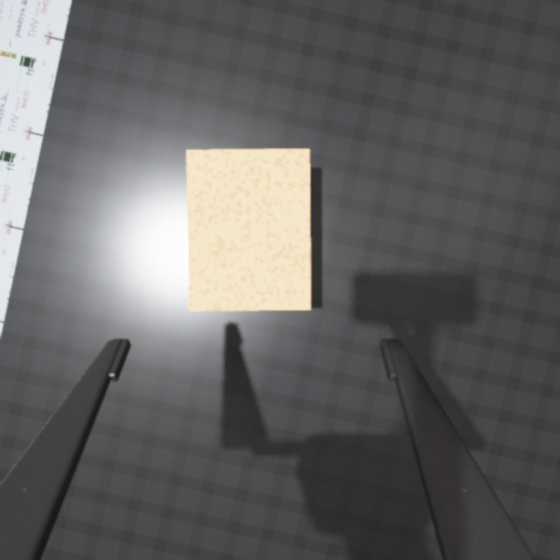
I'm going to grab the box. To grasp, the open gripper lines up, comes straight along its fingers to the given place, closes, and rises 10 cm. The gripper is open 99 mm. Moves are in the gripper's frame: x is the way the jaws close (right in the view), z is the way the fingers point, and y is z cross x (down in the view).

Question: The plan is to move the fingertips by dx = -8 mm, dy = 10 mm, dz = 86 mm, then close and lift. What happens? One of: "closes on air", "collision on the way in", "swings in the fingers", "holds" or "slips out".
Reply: holds
